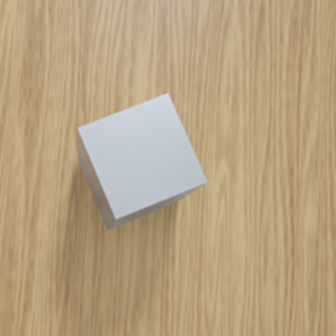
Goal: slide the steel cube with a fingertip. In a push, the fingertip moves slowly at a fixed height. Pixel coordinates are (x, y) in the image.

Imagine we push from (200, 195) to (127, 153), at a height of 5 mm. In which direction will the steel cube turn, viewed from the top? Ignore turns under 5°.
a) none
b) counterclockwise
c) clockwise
b

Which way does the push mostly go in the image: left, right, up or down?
left
